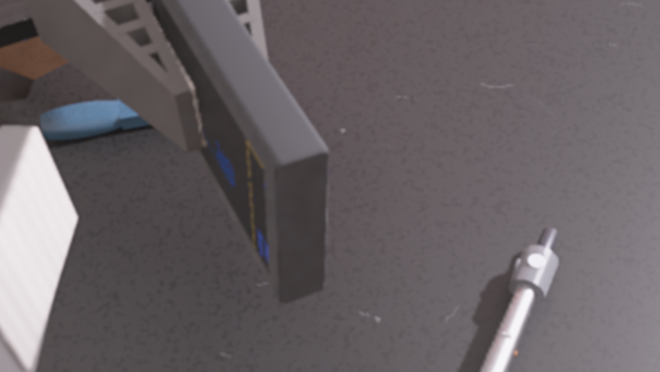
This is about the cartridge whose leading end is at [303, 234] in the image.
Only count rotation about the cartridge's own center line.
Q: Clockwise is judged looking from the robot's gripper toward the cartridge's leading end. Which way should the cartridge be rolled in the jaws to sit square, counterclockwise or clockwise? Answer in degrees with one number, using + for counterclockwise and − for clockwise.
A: -5

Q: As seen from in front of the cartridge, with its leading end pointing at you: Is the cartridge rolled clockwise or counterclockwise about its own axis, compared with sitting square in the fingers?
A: Clockwise
